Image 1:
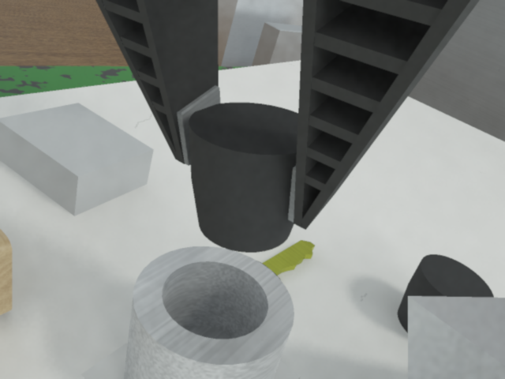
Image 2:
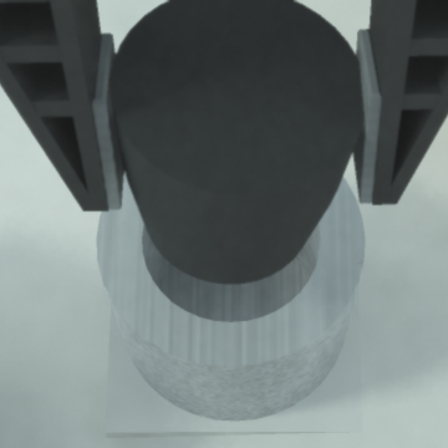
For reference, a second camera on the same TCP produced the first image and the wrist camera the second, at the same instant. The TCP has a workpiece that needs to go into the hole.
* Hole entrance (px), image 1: (216, 296)
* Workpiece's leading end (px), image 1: (244, 223)
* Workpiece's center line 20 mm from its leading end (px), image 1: (254, 142)
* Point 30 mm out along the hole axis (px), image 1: (241, 188)
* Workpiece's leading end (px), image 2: (228, 209)
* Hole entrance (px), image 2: (231, 238)
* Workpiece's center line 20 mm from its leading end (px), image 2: (238, 109)
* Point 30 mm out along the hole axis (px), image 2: (225, 127)
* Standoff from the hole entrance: 19.2 mm
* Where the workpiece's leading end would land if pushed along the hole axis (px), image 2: (231, 271)
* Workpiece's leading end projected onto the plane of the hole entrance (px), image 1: (229, 286)

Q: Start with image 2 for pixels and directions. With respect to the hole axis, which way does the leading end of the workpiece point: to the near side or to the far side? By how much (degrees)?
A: Near side, 5°

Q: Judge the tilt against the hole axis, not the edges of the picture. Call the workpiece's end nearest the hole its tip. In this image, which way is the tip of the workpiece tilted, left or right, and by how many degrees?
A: Left, 5 degrees

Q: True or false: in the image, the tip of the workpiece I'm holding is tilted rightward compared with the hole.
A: False

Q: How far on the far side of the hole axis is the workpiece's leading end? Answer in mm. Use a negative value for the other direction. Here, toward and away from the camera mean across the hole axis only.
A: -5.1

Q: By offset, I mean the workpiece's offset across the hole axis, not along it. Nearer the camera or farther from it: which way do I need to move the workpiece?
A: Farther from it.

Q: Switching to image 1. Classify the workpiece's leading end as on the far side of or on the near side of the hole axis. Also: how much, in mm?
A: Far side, 4.5 mm

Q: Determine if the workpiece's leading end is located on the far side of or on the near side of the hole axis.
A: Far side
